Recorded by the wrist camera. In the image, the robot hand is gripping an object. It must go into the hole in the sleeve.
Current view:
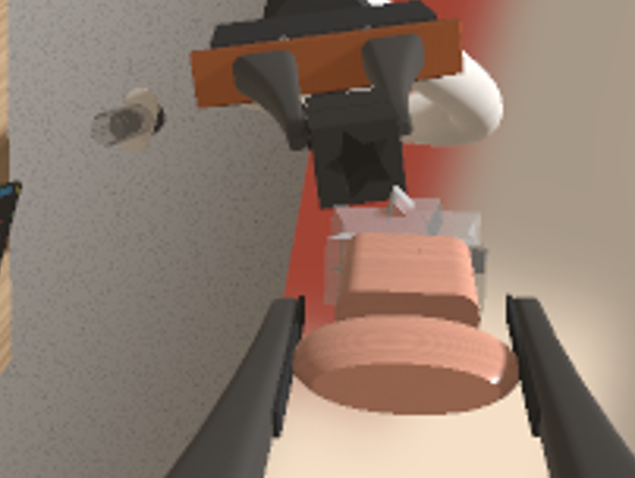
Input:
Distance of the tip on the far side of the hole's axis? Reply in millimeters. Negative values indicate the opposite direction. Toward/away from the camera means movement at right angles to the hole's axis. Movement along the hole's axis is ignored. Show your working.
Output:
Tip at (405, 214), hole at (359, 163)
Gap along the axis ≈ 28.7 mm
Pushed straight in, it lands at (390, 176)
Its miss has a component of 22.2 px farther from the camera
Scale that way ≈ 3.52 px/mm
Offset = 22.2 / 3.52 = 6.3 mm
=> 6.3
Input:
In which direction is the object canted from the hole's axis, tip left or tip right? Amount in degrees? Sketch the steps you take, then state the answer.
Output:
Tip at (405, 214)
50 mm back along its center line: (406, 311)
If it were straight, that would be at (441, 307)
The difference has a component of 35.0 px left
At about 5.26 px/mm, that's 35.0 / 5.26 = 6.7 mm
Its tail end leans asin(6.7 / 50) = 8° that way, so its tip points right
=> 8° right
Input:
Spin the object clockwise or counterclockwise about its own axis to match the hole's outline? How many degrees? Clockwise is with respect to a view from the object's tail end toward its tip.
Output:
9° counterclockwise
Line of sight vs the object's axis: 21°
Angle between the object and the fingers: 0°
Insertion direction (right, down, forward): [-0.13, -0.19, 0.97]
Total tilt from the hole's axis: 8°
